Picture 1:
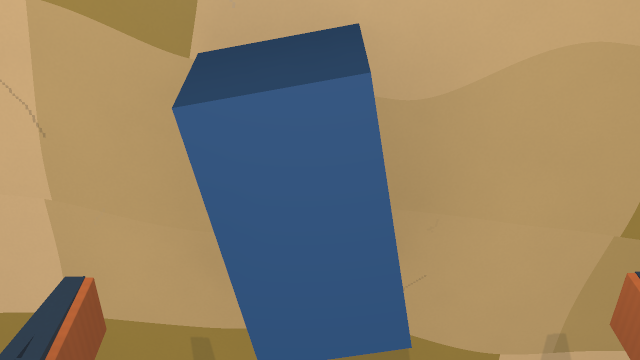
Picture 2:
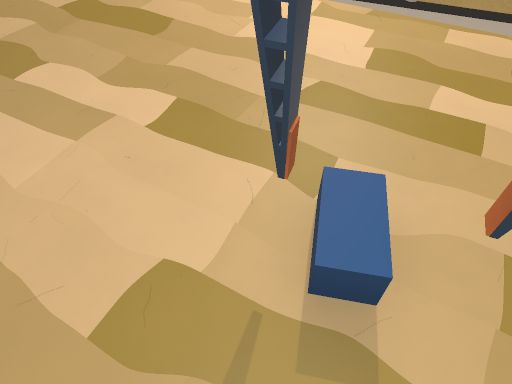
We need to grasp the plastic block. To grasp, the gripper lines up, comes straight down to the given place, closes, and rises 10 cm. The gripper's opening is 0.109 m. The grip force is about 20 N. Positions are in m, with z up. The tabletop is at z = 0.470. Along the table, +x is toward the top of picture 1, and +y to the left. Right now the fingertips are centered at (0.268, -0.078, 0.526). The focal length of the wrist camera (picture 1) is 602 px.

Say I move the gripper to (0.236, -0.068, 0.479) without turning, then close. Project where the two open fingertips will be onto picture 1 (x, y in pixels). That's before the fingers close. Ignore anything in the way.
(134, 275) and (491, 272)

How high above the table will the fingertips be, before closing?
0.009 m

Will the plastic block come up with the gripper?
Yes
